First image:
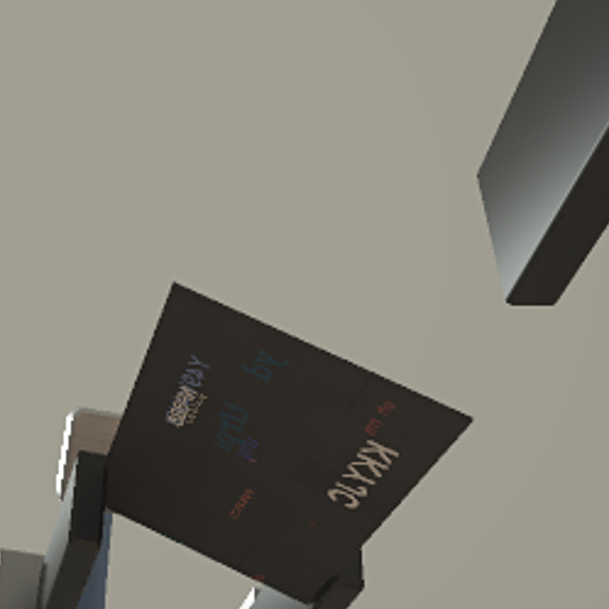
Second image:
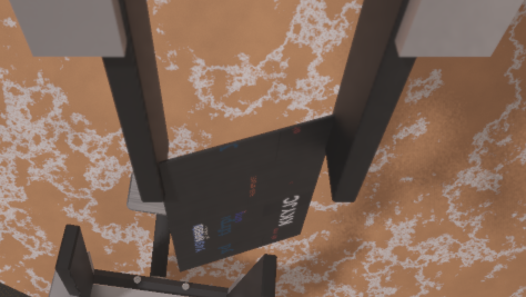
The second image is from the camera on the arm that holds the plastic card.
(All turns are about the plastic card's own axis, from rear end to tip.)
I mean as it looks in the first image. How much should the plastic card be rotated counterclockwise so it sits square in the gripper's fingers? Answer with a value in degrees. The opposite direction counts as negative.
18.1
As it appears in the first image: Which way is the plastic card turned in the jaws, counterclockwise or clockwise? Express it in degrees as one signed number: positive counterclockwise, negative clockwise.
-18.1
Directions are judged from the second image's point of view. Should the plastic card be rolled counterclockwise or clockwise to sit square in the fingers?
Clockwise
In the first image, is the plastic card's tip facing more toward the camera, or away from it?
Toward
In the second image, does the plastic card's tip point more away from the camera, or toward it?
Away
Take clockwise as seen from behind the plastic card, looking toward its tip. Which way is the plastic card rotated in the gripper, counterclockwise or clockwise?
Counterclockwise
